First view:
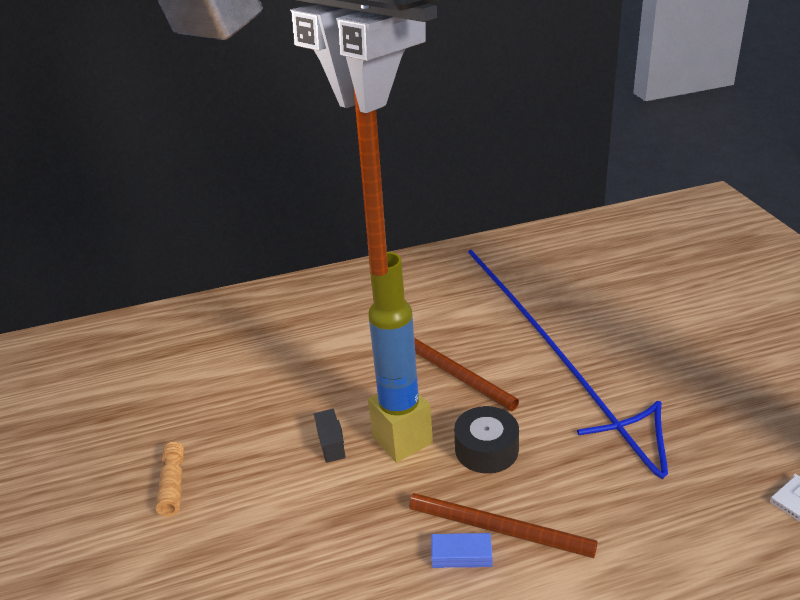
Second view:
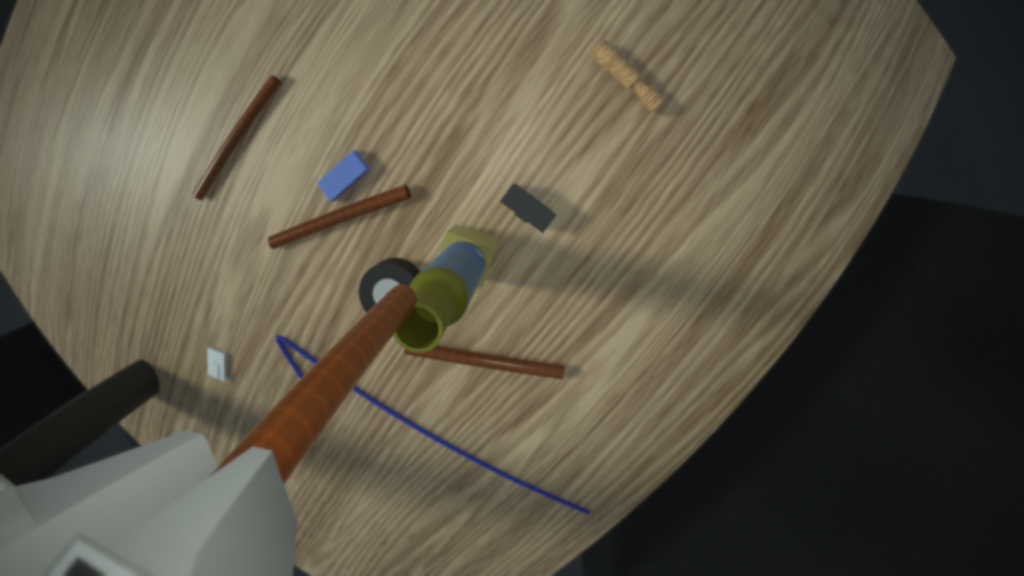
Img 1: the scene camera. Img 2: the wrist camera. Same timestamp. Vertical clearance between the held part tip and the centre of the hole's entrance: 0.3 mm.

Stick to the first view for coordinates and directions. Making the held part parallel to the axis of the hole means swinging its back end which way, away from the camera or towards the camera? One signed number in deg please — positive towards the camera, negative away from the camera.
1
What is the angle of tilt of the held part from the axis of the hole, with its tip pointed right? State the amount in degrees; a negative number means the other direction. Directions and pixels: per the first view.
-1
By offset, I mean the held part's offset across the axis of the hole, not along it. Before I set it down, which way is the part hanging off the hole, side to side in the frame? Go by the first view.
Left
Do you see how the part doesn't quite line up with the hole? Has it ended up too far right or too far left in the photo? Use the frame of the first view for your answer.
It's ended up too far left.
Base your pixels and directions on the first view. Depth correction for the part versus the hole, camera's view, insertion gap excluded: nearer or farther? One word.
farther
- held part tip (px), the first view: (379, 271)
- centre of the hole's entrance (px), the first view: (385, 260)
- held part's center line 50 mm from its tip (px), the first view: (372, 195)
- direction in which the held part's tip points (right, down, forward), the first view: [0.05, 0.83, 0.56]
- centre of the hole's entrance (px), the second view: (416, 327)
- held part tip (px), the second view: (402, 298)
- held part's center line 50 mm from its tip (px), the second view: (351, 356)
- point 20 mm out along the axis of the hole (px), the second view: (401, 348)
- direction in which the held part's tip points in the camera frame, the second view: [0.04, -0.28, 0.96]
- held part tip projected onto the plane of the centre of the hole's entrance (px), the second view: (402, 298)
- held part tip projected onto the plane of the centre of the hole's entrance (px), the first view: (379, 271)
